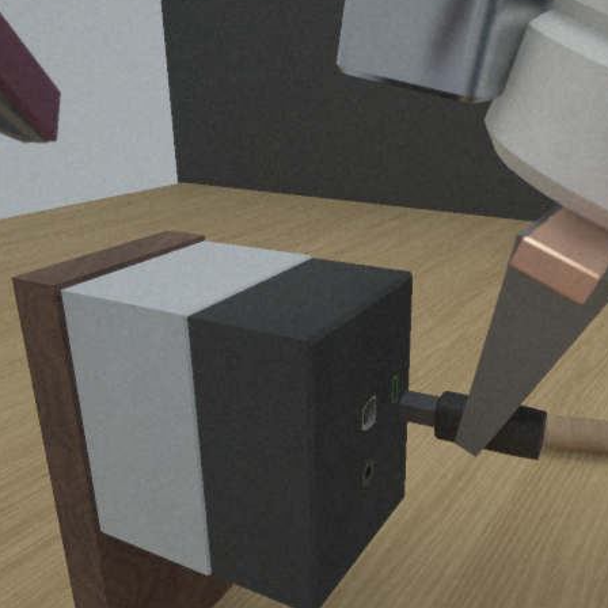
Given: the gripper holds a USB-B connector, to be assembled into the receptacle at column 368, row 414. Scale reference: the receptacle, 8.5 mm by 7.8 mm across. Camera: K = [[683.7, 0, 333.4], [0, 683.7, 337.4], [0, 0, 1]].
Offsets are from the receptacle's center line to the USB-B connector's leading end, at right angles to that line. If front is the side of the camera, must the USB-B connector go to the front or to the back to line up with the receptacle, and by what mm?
To the front, 6 mm.
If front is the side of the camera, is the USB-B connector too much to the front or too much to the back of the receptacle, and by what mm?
Too much to the back, 6 mm.
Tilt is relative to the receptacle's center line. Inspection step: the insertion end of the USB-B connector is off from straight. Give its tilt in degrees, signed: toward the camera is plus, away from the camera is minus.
3.2°
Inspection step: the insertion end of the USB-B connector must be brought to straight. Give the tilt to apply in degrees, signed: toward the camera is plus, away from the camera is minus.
-3.2°
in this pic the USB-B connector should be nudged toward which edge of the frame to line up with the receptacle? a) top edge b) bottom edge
b
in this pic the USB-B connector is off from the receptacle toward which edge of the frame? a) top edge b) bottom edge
a
